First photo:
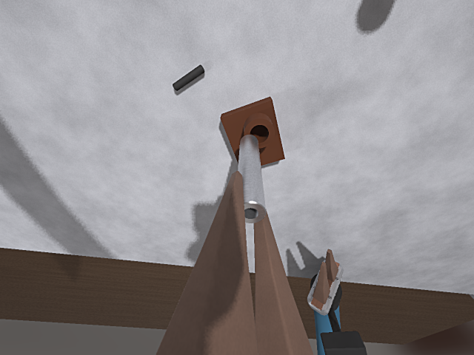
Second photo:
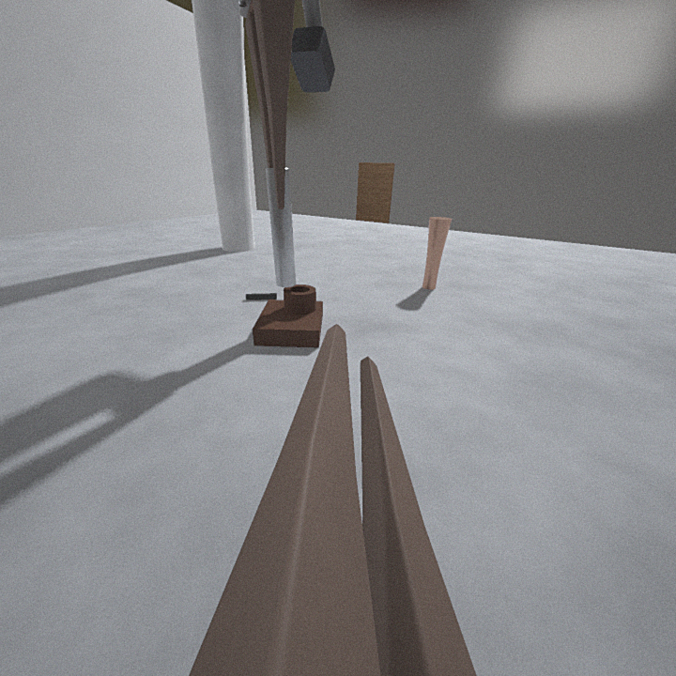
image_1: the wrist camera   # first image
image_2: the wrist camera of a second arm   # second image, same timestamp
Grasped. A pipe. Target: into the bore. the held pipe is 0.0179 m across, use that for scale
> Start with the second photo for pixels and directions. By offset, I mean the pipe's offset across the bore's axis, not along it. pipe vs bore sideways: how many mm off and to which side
12 mm, left

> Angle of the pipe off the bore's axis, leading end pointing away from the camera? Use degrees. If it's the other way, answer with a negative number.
0.2

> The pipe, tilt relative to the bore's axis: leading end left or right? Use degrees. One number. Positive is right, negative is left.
1.6

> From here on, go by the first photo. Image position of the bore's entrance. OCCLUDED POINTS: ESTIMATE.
(259, 134)

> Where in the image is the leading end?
(249, 143)

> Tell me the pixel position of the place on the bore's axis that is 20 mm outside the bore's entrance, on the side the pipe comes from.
(261, 142)

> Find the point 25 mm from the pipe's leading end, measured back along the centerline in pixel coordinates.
(249, 155)

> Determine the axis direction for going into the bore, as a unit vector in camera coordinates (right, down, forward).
[0.01, -0.60, 0.80]

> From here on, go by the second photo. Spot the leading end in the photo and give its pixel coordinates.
(286, 284)

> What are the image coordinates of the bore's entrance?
(299, 289)

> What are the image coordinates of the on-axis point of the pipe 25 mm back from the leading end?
(284, 256)

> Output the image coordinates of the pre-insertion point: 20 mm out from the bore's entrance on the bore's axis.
(299, 267)

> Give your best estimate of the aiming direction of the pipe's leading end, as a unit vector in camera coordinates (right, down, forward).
[0.00, 0.88, 0.48]

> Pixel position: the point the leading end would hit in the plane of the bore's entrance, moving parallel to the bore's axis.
(286, 290)

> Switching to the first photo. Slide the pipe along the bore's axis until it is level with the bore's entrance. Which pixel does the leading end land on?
(248, 140)
